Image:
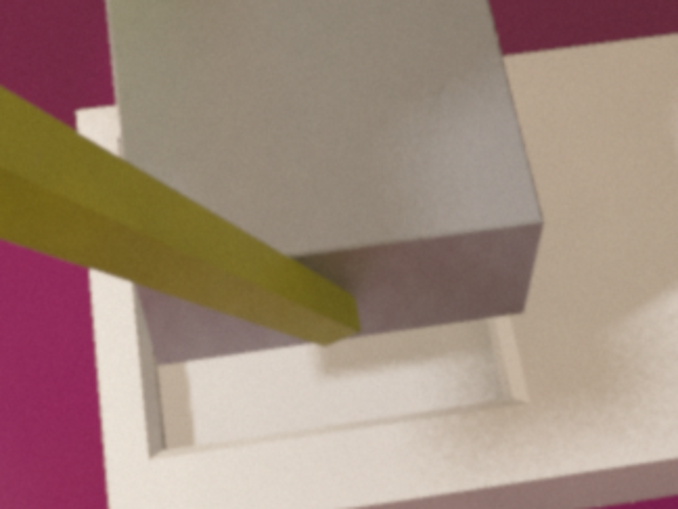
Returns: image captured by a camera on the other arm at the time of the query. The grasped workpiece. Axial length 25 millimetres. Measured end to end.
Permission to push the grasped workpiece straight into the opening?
Yes. It's lined up and straight, so push it straight in.
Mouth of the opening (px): (313, 263)
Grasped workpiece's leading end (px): (316, 184)
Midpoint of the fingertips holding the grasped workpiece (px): (315, 142)
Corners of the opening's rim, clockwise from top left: (130, 145), (448, 103), (513, 392), (161, 445)
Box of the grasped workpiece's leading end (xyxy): [126, 23, 523, 367]
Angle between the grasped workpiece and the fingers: 33°
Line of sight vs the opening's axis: 28°
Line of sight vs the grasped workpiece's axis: 31°
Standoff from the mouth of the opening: 24 mm
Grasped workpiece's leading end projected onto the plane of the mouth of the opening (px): (319, 265)
